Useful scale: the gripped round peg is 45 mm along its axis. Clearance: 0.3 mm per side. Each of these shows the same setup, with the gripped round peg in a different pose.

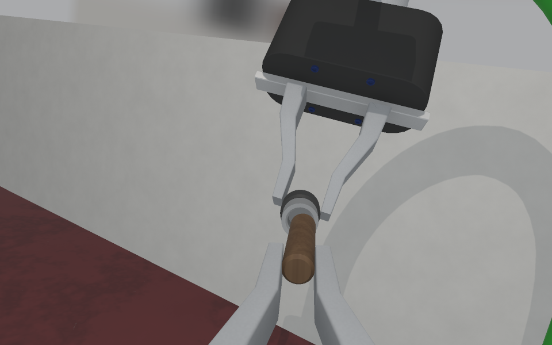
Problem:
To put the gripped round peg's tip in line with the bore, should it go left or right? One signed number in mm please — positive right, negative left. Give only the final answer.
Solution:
-1.7

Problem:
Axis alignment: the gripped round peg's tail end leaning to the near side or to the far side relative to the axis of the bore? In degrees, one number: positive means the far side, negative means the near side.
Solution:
+2

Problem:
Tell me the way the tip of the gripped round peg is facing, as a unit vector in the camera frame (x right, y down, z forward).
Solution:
[0.13, -0.22, 0.97]

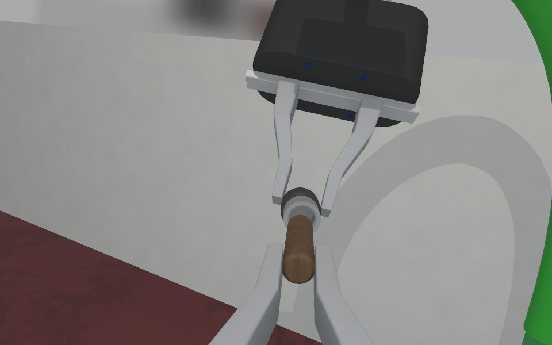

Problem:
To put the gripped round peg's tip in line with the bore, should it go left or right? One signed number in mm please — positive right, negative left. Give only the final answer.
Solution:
+1.6

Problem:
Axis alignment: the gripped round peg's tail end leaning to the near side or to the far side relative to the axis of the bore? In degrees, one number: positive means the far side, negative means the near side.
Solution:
-1

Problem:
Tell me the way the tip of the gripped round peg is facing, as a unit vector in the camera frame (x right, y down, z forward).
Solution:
[0.09, -0.20, 0.98]

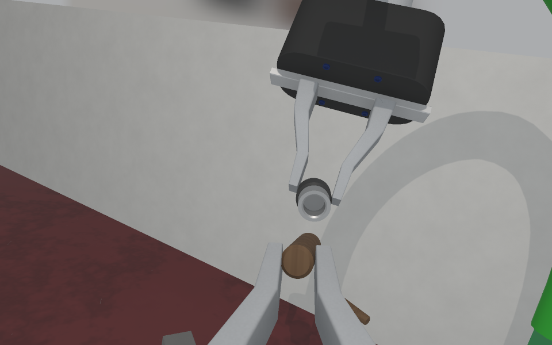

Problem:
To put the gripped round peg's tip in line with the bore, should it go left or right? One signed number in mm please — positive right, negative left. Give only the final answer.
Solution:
+3.9

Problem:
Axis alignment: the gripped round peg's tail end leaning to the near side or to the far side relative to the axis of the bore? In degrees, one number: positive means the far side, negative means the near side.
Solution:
-19

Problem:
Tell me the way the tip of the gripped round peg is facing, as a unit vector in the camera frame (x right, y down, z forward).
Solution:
[0.20, 0.08, 0.98]

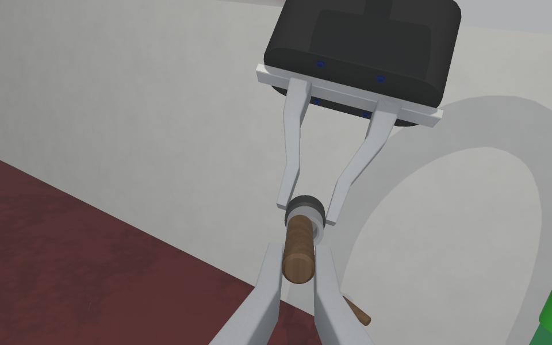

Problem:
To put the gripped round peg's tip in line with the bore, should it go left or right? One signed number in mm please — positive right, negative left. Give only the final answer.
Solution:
+2.4

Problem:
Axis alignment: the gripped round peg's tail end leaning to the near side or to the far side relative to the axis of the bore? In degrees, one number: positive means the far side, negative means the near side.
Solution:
-6

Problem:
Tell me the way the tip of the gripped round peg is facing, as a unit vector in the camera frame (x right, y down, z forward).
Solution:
[0.09, -0.20, 0.98]

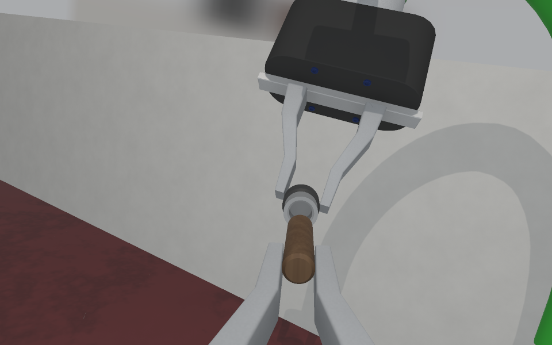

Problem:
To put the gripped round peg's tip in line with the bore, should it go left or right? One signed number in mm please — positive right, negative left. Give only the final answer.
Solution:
0.0

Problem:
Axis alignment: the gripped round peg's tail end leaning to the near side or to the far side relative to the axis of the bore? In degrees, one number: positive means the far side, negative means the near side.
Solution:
0

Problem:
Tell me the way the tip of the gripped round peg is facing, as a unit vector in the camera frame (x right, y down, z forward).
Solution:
[0.09, -0.20, 0.98]

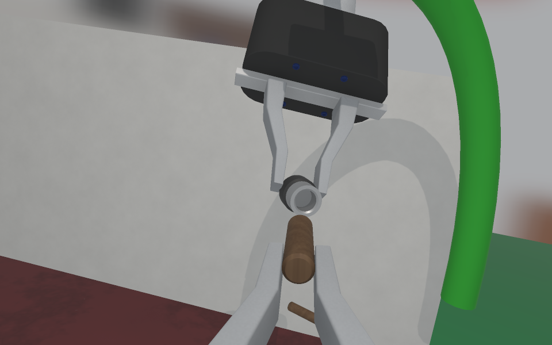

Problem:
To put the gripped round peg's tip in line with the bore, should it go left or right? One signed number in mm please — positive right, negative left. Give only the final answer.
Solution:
+11.6

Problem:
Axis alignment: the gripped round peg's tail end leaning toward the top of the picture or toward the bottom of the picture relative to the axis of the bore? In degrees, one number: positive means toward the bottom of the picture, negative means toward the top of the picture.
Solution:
0

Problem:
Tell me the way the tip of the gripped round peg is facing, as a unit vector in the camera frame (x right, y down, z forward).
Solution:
[0.09, -0.20, 0.98]

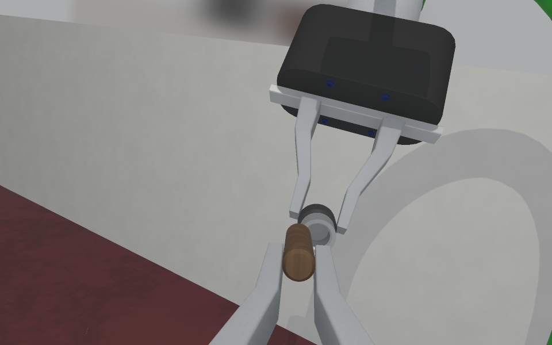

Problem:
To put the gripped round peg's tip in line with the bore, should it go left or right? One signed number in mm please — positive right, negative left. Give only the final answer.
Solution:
+9.8

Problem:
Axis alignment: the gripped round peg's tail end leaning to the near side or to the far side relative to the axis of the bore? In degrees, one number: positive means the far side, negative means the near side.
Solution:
-8

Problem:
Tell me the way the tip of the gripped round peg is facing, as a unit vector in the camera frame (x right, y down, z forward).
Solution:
[0.07, -0.06, 1.00]

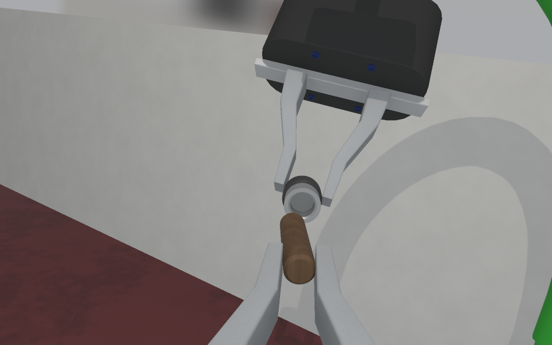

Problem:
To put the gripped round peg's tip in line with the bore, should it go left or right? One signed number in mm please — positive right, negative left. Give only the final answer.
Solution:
+5.1

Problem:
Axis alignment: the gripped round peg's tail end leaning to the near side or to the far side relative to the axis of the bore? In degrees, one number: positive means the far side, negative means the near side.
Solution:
+1

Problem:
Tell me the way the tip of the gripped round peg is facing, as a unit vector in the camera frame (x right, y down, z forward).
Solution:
[-0.01, -0.23, 0.97]
